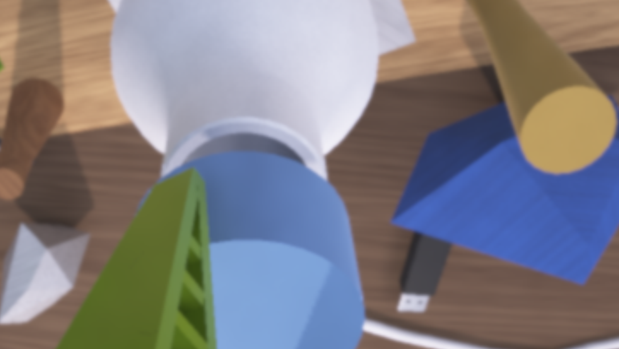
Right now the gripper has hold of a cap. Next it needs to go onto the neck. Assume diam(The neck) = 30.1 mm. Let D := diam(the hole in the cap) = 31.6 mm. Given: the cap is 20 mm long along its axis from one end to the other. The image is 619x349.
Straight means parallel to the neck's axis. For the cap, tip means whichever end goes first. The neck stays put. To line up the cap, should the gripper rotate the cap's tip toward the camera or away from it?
Rotate the tip 3° away from the camera.
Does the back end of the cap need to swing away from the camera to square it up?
No
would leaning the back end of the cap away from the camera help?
no
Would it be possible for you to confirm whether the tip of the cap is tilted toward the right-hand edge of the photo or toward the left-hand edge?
It is tilted toward the left-hand edge.
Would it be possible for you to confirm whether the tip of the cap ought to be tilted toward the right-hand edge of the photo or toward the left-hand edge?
It ought to be tilted toward the right-hand edge.
